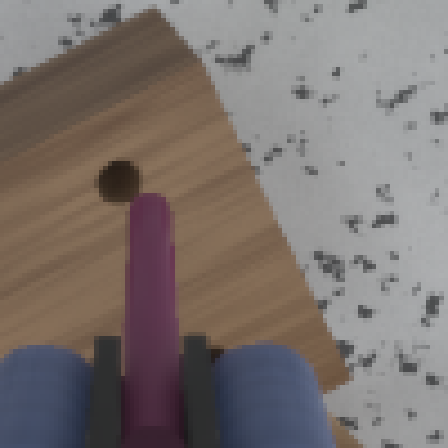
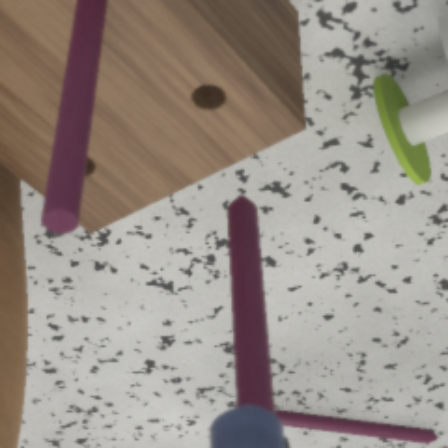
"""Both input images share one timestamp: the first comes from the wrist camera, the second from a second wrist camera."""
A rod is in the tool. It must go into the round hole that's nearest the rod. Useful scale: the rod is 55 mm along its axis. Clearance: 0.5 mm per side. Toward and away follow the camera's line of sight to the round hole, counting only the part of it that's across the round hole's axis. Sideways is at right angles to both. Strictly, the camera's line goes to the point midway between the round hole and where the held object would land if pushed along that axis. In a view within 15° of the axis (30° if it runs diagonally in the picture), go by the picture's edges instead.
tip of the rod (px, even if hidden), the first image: [149, 205]
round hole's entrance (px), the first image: [119, 183]
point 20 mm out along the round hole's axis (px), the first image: [151, 247]
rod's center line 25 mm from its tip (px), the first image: [150, 290]
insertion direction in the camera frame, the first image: [-0.15, -0.32, 0.94]
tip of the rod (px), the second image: [241, 199]
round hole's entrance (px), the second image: [208, 98]
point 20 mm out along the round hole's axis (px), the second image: [206, 197]
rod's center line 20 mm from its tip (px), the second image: [248, 301]
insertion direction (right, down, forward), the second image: [0.03, -0.75, 0.66]
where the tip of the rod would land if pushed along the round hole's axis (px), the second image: [240, 91]
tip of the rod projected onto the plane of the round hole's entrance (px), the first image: [115, 140]

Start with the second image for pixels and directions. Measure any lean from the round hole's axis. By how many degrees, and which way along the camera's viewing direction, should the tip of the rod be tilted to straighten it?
10.5° toward the camera

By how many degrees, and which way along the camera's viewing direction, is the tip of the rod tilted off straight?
10.5° away from the camera

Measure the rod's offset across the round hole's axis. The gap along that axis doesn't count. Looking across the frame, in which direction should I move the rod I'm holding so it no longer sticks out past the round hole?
To the left.

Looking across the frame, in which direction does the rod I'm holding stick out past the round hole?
To the right.

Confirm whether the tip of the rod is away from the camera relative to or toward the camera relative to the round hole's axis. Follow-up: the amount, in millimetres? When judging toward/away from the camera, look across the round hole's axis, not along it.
1.4 mm toward

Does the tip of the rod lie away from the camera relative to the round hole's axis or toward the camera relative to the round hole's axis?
toward

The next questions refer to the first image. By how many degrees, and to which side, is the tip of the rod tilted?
7.3° to the right
